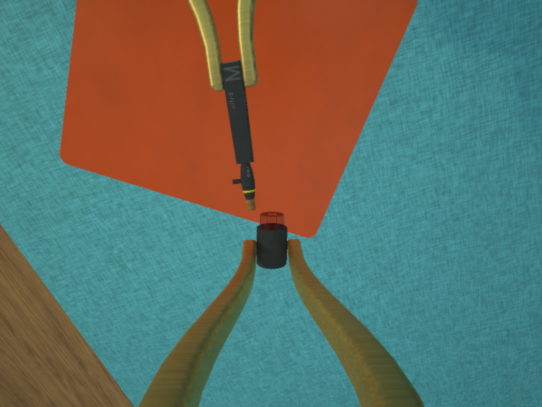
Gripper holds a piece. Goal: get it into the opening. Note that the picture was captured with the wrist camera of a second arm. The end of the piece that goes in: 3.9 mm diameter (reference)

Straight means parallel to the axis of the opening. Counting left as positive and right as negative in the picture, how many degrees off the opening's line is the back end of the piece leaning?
8°

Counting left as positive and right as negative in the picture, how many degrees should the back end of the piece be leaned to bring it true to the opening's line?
-8°

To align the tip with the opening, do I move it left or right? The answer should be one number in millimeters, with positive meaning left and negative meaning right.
-9.4

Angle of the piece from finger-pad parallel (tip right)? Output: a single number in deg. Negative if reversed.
0
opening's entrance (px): (272, 214)
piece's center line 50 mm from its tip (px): (236, 97)
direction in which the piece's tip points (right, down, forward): [0.12, 0.98, 0.18]
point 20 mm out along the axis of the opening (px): (272, 170)
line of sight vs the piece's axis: 79 degrees
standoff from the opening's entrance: 1.8 mm
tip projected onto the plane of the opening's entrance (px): (251, 213)
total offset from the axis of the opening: 9.5 mm
